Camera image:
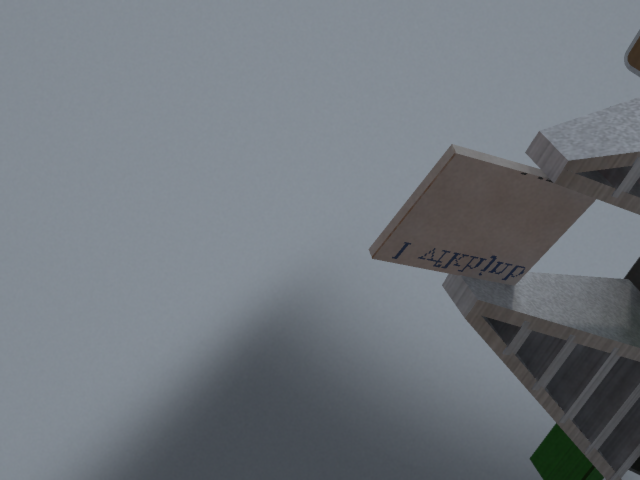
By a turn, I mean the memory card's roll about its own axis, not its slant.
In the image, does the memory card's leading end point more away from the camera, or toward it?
Toward
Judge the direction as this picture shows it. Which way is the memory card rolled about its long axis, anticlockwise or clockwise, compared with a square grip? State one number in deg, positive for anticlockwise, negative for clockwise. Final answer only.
-11.1
